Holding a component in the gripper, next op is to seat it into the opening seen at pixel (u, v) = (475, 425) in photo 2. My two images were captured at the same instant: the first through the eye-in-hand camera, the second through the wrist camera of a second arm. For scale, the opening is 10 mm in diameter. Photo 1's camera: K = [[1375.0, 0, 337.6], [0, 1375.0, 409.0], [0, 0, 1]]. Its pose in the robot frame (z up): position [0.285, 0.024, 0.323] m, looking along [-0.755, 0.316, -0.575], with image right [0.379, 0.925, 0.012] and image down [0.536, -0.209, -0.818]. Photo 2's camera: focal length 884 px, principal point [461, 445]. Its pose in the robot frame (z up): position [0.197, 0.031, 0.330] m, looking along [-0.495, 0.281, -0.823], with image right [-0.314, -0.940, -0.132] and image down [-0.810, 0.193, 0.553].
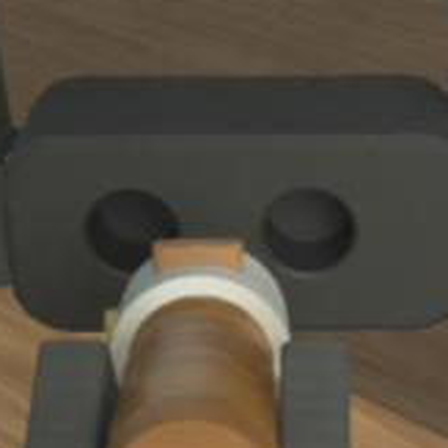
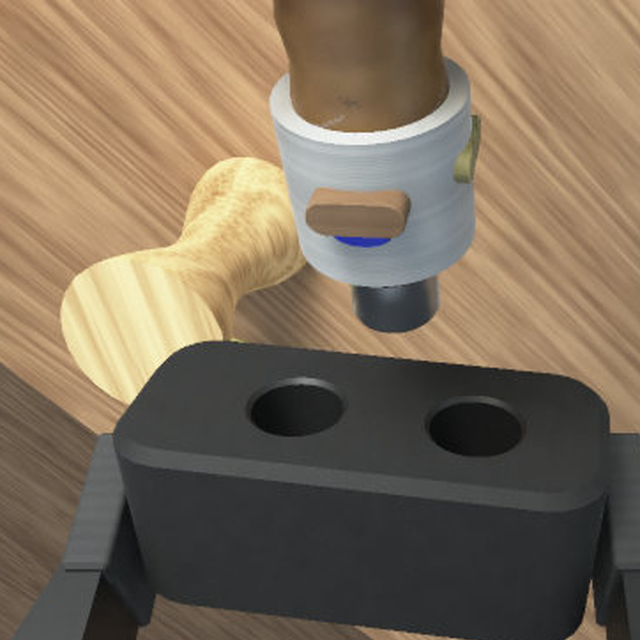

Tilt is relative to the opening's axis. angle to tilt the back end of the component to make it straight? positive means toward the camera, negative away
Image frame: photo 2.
-11°
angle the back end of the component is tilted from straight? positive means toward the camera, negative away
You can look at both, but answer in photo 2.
+11°
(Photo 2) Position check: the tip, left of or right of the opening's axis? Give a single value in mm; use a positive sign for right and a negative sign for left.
-8.5
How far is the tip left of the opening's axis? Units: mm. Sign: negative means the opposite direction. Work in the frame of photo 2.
8.5
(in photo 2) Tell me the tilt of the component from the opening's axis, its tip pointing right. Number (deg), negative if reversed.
5
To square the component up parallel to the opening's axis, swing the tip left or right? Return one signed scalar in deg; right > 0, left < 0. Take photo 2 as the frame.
-5
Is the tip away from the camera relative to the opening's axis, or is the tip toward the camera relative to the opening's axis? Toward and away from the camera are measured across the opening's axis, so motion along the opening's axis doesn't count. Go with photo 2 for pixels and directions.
away
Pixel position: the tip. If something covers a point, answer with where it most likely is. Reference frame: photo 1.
[205, 299]
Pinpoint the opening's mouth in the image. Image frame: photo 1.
[132, 235]
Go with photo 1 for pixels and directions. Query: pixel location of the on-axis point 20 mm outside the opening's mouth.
[110, 319]
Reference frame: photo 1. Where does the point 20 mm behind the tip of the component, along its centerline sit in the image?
[201, 357]
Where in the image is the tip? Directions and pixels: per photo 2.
[397, 305]
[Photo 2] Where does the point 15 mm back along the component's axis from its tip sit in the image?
[380, 172]
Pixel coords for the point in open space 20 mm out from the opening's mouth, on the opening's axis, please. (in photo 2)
[486, 252]
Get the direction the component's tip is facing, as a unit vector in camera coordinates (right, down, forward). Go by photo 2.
[0.04, 0.65, 0.76]
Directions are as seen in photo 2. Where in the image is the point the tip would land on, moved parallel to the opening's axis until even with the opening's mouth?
[397, 407]
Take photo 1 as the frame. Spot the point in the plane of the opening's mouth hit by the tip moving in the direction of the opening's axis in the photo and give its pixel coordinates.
[212, 248]
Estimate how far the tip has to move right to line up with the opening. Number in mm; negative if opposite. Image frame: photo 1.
-8.9
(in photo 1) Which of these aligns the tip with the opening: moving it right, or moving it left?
left
